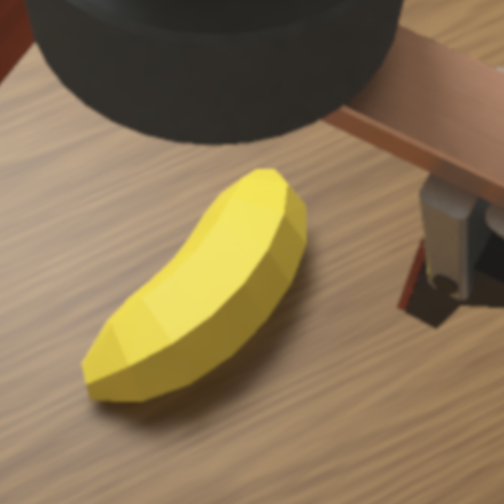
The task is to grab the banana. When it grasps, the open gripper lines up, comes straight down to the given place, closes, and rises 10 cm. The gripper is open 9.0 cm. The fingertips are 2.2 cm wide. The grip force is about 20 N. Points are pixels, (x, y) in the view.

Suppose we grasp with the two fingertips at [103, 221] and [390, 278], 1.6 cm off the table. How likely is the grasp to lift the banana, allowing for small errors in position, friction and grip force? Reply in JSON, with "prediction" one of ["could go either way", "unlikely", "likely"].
{"prediction": "could go either way"}
